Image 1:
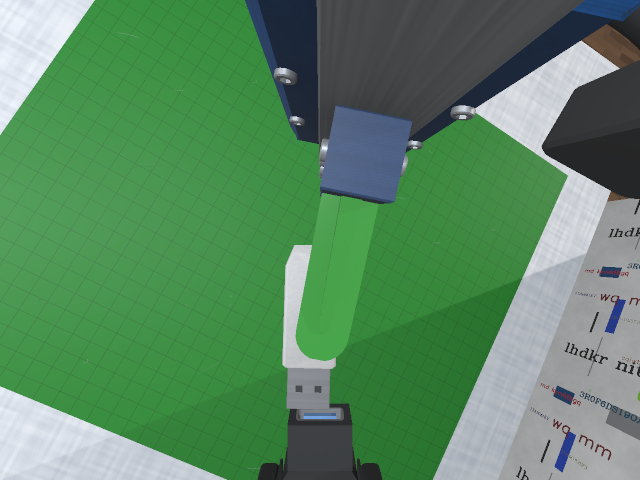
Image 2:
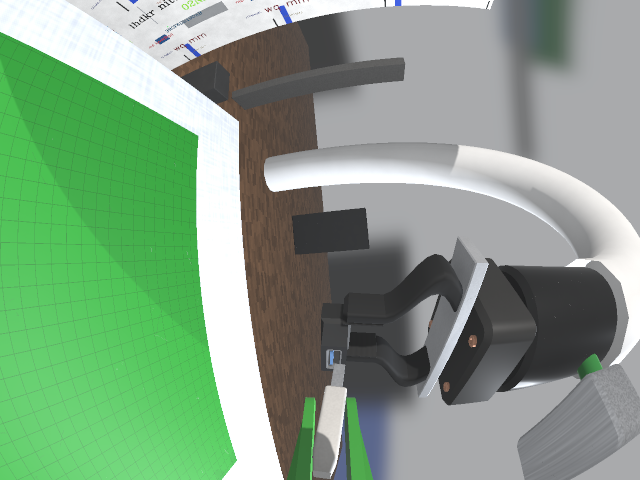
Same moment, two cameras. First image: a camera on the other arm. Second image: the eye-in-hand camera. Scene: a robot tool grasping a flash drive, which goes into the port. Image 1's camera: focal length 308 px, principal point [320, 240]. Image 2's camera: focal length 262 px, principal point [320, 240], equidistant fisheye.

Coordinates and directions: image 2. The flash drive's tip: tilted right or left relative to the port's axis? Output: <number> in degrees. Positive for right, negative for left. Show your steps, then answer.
Tip at [339, 371]
30 mm back along its center line: [329, 435]
If it were straight, that would be at [334, 436]
The difference has a component of 6.1 px left
At about 2.85 px/mm, that's 6.1 / 2.85 = 2.1 mm
Its tail end leans asin(2.1 / 30) = 4° that way, so its tip points right
So: +4
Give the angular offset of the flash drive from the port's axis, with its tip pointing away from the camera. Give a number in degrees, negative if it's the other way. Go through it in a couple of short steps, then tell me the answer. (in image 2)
If it were straight, the flash drive would be seen about 56° from end-on
It's seen about 54° from end-on
Its tail end leans 56 - 54 = 2° towards the camera, so its tip points away from the camera
So: +2
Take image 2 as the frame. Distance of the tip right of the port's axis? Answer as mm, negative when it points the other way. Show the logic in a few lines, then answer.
Tip at [339, 371], port at [333, 359]
Gap along the axis ≈ 3.9 mm
Pushed straight in, it lands at [339, 364]
Its miss has a component of 6.3 px right
Scale that way ≈ 2.34 px/mm
Offset = 6.3 / 2.34 = 2.7 mm
So: +2.7
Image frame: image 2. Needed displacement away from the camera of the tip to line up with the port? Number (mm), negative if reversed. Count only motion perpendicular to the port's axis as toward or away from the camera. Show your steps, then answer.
Image 2: tip at [339, 371], port at [333, 359]
Image 1: tip at [308, 405], port at [319, 413]
Let g be the gap along the axis, d the offset away from image 2's camera, and s the offset to the right in image 2
s ≈ 2.7 mm
In image 2 it looks 5.2 mm out along the axis: 0.8 g + 0.6 d - 0.01 s = 5.2
In image 1 it looks -3.4 mm across the axis (right is positive): -1.0 d = -3.4
Solving: g = 4.0 mm, d = 3.4 mm
So: -3.4
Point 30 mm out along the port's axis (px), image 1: [319, 312]
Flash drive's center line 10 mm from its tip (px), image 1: [309, 370]
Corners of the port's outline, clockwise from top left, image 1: [298, 408], [341, 408], [342, 419], [297, 419]
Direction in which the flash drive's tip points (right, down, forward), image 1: [-0.03, 1.00, -0.03]
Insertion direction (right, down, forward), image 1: [0.00, 1.00, 0.04]
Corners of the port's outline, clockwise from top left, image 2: [327, 350], [340, 351], [339, 368], [327, 367]
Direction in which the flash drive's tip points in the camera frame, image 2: [0.16, -0.43, 0.89]
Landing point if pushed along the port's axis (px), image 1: [308, 419]
